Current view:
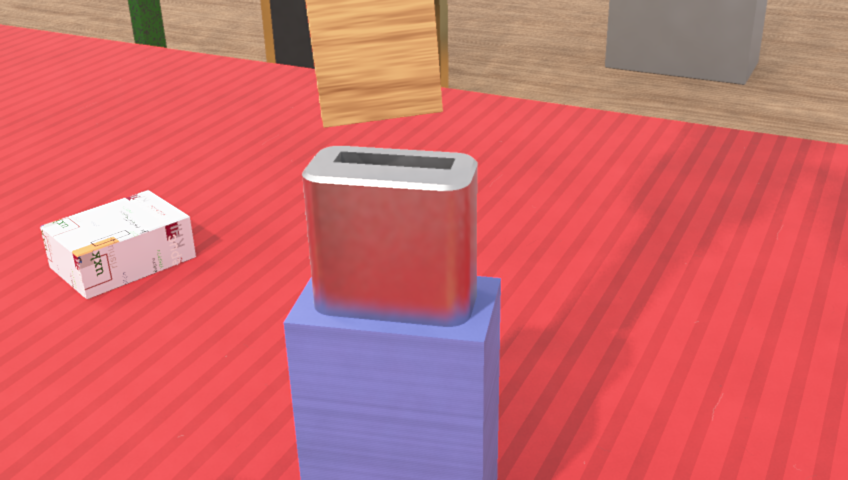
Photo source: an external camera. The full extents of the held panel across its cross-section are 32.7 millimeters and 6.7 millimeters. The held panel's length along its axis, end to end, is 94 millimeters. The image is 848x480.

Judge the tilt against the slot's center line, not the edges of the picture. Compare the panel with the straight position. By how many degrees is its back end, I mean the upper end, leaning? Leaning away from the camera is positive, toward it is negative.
+3°
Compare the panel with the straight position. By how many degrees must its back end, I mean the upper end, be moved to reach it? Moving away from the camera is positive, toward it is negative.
-3°
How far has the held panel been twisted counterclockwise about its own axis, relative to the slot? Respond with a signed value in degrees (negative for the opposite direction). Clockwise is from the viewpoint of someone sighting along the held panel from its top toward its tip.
21
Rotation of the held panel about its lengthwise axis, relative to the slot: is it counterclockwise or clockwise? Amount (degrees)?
Counterclockwise, 21°
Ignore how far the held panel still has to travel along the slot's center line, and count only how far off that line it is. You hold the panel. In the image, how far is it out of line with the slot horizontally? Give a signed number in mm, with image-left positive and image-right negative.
+3 mm
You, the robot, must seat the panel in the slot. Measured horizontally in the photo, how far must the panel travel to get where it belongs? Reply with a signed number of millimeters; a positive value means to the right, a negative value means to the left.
+3 mm
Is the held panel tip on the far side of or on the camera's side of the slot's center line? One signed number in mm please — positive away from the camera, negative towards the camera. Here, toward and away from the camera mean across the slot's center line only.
-3
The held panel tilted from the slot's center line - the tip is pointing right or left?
Right
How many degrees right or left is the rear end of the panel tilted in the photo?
4° left.
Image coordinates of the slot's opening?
(394, 160)
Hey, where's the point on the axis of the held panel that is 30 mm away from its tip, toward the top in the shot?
(370, 6)
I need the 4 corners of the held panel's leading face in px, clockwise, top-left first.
(322, 120), (438, 105), (442, 112), (323, 128)
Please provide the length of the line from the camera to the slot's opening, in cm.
27.3 cm
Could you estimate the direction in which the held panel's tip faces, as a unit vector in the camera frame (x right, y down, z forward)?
[0.09, 0.90, 0.43]
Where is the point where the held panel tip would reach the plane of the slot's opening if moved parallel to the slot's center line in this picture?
(384, 165)
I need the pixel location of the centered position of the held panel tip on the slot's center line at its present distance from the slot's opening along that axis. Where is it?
(392, 111)
